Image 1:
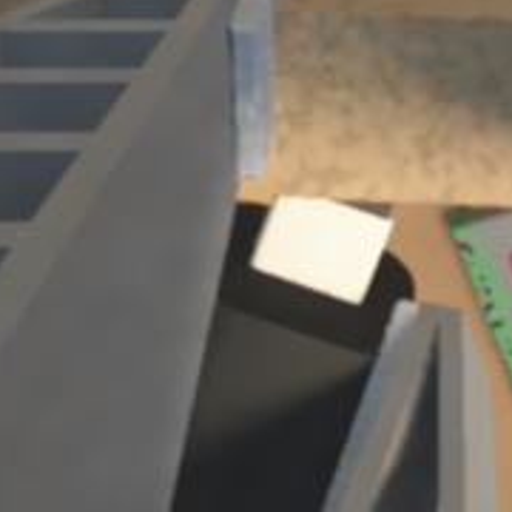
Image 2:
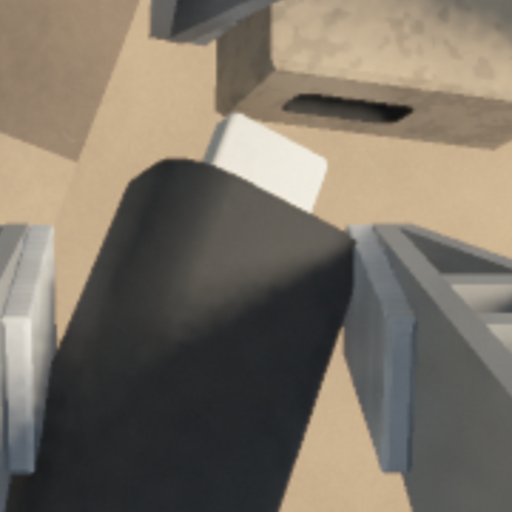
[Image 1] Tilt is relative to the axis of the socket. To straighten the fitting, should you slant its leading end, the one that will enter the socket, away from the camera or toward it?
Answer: away
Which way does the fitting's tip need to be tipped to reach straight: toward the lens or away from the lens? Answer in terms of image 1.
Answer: Away from the lens, by 3.6°.
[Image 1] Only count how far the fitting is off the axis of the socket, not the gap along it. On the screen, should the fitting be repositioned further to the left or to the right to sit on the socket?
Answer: It should be repositioned further to the right.
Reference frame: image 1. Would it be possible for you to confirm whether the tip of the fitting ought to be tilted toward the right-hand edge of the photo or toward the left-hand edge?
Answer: It ought to be tilted toward the left-hand edge.
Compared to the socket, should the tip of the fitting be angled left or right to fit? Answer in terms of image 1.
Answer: Left.
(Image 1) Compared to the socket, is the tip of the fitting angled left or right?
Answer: Right.
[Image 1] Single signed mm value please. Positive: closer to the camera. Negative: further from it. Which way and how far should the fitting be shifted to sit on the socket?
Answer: 2.3
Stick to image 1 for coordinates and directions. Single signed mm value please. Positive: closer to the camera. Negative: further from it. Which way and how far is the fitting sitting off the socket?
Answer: -2.3
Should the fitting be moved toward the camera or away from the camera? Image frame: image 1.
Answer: toward the camera
